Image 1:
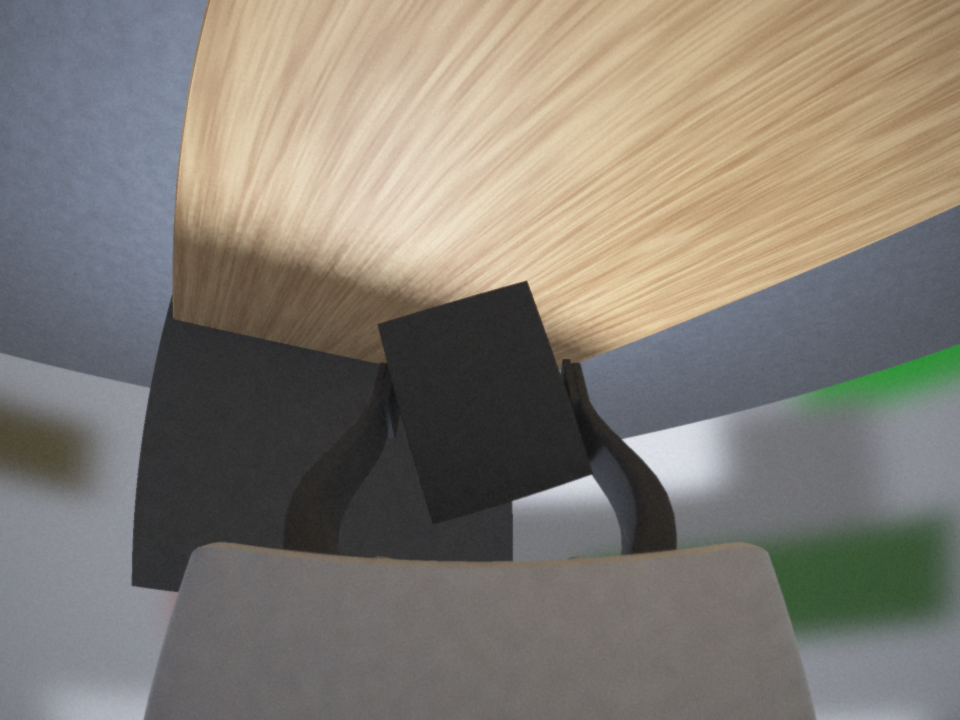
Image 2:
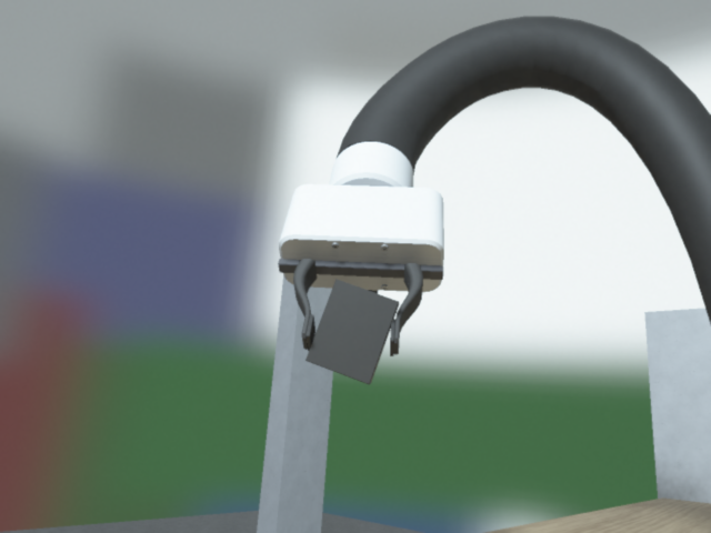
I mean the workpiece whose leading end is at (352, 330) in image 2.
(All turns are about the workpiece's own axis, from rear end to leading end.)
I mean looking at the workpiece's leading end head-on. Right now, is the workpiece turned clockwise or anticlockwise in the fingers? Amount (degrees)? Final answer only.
Clockwise, 17 deg

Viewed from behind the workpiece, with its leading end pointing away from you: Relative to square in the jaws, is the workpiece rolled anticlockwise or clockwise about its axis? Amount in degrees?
Anticlockwise, 17 deg

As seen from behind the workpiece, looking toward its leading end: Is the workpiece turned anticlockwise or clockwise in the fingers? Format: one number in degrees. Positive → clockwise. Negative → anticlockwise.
-17
